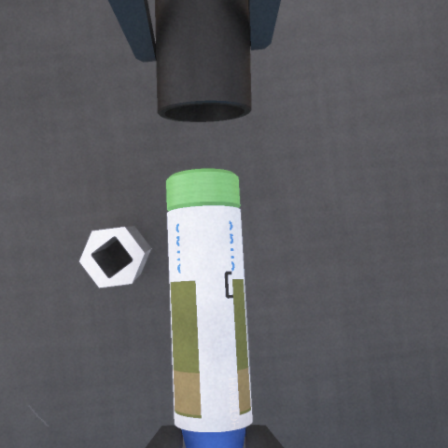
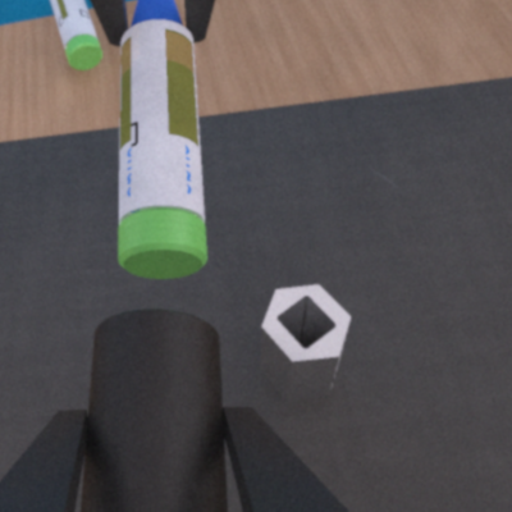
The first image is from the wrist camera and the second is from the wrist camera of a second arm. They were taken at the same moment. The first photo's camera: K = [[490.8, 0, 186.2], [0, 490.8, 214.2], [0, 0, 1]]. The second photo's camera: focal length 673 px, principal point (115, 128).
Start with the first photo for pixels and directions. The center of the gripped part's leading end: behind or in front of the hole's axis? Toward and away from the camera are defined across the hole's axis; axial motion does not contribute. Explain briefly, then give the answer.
The first photo: leading end at (202, 176), hole at (204, 113)
The second photo: leading end at (162, 264), hole at (156, 336)
Let g be the gap along the axis, d the offset away from the first photo's camera, and s the offset to the right in the first photo
s ≈ -0.9 mm
In the first photo it looks 15.2 mm out along the axis: 0.98 g + 0.21 d = 15.2
In the second photo it looks 13.7 mm out along the axis: 0.91 g - 0.4 d - 0.03 s = 13.7
Solving: g = 15.4 mm, d = 0.7 mm
Answer: Behind

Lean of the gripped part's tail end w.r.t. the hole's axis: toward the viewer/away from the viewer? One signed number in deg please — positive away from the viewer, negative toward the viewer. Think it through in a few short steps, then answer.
Leading end at (202, 176)
50 mm back along its center line: (211, 388)
If it were straight, that would be at (206, 380)
The difference has a component of 10.5 px toward the viewer
At about 1.43 px/mm, that's 10.5 / 1.43 = 7.3 mm
Its tail end leans asin(7.3 / 50) = 8° that way, so its leading end points away from the viewer
Answer: -8

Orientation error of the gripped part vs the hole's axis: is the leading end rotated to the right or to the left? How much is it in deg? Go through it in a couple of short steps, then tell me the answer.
Leading end at (202, 176)
50 mm back along its center line: (211, 388)
If it were straight, that would be at (206, 380)
The difference has a component of 4.7 px to the right
At about 4.21 px/mm, that's 4.7 / 4.21 = 1.1 mm
Its tail end leans asin(1.1 / 50) = 1° that way, so its leading end points to the left
Answer: Left, 1°

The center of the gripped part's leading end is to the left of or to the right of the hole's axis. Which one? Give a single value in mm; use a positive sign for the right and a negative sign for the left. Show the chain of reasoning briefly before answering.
Leading end at (202, 176), hole at (204, 113)
Gap along the axis ≈ 15.3 mm
Pushed straight in, it lands at (200, 114)
Its miss has a component of 3.8 px to the left
Scale that way ≈ 4.08 px/mm
Offset = 3.8 / 4.08 = 0.9 mm
Answer: -0.9
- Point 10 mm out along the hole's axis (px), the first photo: (205, 154)
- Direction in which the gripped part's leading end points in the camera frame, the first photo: [-0.04, -0.99, 0.15]
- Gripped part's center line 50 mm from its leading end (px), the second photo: (157, 67)
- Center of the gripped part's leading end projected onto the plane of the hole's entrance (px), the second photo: (161, 338)
